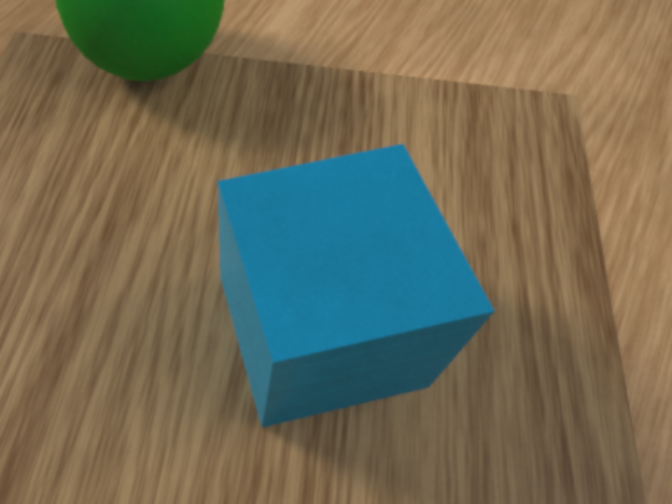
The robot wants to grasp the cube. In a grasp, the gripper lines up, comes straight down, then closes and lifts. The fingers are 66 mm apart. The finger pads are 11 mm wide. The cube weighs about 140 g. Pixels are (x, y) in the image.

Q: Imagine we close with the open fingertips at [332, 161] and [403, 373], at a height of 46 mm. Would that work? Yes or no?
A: Yes
